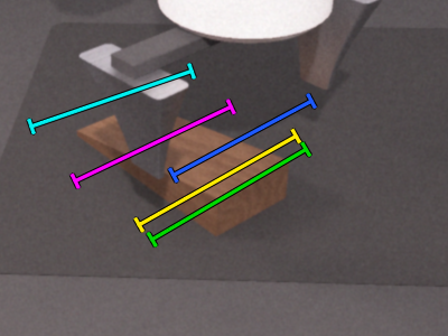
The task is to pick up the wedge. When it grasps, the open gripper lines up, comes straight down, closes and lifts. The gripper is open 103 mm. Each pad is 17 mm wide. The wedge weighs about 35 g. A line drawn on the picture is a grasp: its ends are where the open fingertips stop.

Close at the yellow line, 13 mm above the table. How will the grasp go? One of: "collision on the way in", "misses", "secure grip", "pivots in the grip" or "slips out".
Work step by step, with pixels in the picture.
Open fingertips: [139, 224] and [296, 136]
Way in: clear.
The fingers overlap it by 7 mm from their tips.
Width at the pads: 44 mm
Once gripped, the pads press on it head-on.
Weight: about 35 g
Center of mass: [193, 164], 23 mm horizontally from the middle of where it's gripped
The pads can hold that.
Answer: secure grip
